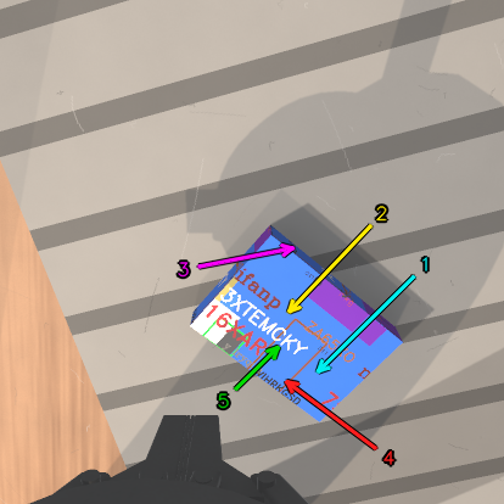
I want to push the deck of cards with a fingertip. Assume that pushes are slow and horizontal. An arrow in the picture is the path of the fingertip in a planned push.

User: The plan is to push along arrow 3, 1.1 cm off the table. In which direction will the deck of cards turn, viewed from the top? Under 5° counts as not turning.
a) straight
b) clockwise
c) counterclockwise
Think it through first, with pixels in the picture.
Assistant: The push goes from [199, 266] to [292, 248].
In the picture, it goes mostly right.
The center of mass is at [295, 326].
The push's line passes above the center of mass.
Pushing right, above the center of mass, turns it clockwise.
Answer: b
